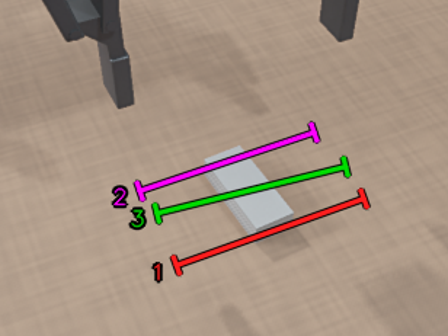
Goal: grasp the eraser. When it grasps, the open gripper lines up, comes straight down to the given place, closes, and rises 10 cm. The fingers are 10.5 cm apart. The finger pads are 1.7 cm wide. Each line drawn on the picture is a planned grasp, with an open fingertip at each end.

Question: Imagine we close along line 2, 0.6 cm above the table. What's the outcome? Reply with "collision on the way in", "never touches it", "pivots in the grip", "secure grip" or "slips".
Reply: secure grip
